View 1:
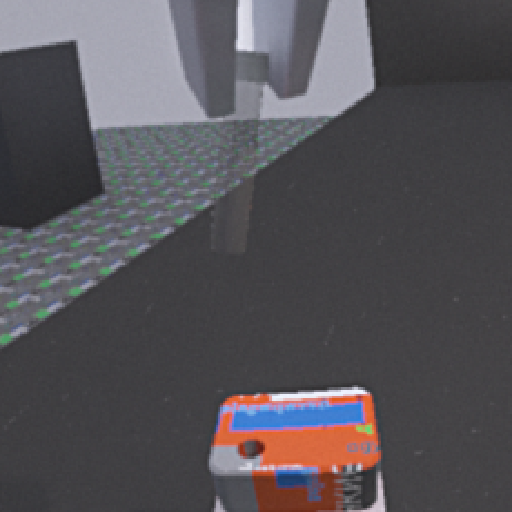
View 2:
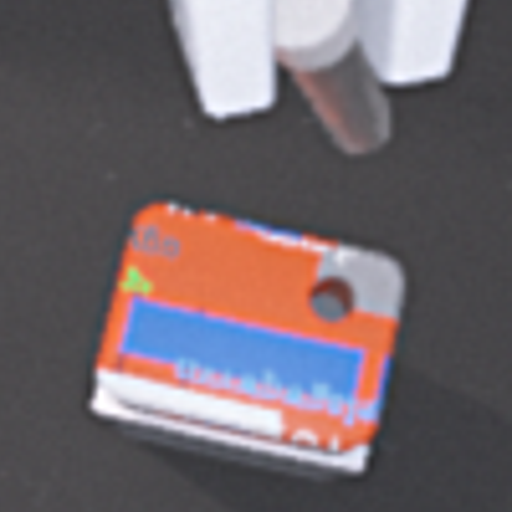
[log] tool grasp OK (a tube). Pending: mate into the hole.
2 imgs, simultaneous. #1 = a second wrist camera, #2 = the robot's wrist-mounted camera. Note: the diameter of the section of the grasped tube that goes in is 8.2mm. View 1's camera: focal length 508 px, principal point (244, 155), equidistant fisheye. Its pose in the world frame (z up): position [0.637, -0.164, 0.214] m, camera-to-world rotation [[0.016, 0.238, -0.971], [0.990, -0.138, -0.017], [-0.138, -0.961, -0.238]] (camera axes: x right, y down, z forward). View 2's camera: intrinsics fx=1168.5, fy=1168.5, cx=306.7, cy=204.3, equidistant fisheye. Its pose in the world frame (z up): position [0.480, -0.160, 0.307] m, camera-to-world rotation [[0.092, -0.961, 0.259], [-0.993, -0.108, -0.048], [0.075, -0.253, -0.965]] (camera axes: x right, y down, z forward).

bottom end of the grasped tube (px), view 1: (227, 249)
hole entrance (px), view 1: (250, 447)
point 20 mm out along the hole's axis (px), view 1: (241, 403)
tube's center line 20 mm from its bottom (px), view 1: (236, 164)
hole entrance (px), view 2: (333, 298)
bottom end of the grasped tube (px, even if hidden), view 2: (360, 124)
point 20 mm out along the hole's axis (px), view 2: (344, 278)
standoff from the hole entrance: 75 mm
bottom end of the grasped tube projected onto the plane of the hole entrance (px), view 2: (313, 251)
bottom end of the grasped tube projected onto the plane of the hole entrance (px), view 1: (266, 466)
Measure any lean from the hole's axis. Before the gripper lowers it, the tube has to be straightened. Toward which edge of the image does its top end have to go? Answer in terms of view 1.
Left
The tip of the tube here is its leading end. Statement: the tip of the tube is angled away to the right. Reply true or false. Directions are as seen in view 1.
false
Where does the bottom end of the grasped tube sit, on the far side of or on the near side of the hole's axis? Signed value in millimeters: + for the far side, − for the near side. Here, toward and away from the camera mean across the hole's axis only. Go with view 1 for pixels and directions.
-9
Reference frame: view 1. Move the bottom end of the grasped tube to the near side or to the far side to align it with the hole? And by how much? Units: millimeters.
far side, 9 mm
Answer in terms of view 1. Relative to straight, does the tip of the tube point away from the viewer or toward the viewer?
toward
